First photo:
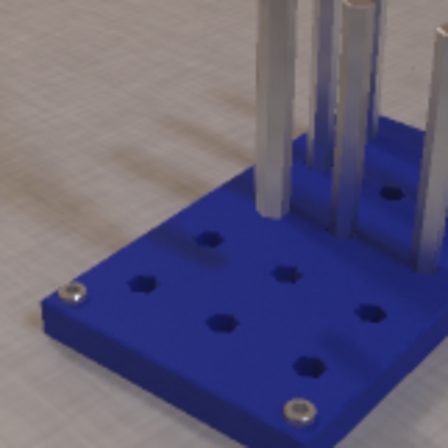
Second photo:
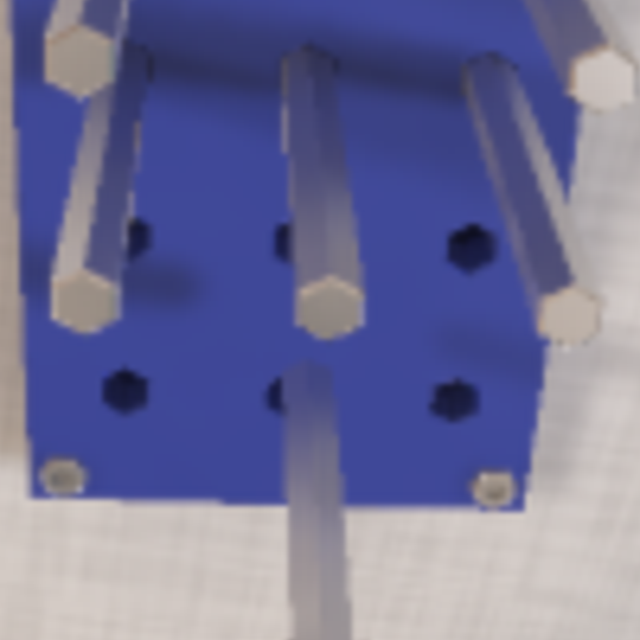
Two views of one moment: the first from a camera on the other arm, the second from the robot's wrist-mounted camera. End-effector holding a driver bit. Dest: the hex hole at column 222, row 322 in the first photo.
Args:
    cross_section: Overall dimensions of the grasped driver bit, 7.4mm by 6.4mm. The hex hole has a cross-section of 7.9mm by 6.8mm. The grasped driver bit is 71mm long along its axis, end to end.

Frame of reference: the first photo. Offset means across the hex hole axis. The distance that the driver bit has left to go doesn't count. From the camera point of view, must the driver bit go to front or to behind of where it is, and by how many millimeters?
To front, 13 mm
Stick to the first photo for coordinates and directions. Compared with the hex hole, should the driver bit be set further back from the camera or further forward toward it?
Further forward
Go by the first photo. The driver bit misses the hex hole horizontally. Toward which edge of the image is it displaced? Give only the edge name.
right
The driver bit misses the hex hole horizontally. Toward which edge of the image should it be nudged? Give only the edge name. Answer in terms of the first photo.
left
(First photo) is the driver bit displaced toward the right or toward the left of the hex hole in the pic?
toward the right
